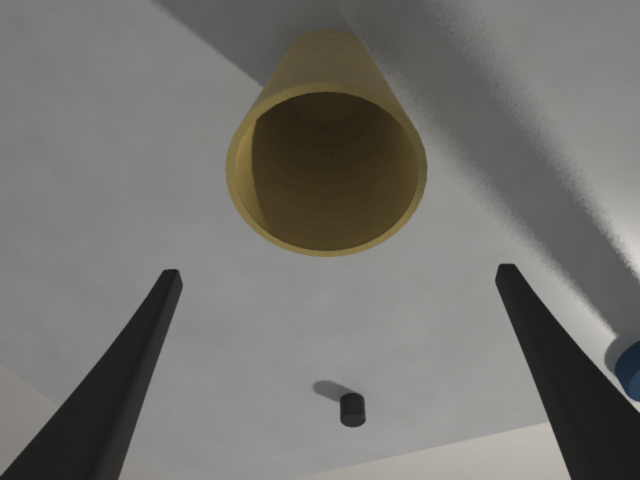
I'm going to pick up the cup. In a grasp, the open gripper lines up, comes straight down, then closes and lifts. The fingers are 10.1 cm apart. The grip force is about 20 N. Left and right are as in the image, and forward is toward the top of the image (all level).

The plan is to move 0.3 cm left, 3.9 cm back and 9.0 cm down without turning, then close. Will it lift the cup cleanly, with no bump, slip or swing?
No.

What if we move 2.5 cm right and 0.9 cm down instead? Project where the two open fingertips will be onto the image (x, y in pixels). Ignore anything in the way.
(262, 261) and (566, 255)

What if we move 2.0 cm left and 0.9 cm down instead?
(128, 258) and (428, 252)

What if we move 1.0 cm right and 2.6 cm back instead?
(222, 331) and (509, 327)

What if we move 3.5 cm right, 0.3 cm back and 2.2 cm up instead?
(285, 336) and (639, 331)

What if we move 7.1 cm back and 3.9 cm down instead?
(227, 332) and (439, 330)

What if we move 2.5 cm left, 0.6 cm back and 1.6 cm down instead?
(125, 259) and (408, 254)

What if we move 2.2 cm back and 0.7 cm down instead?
(196, 309) and (477, 305)

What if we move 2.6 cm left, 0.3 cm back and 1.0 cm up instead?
(92, 306) and (418, 301)
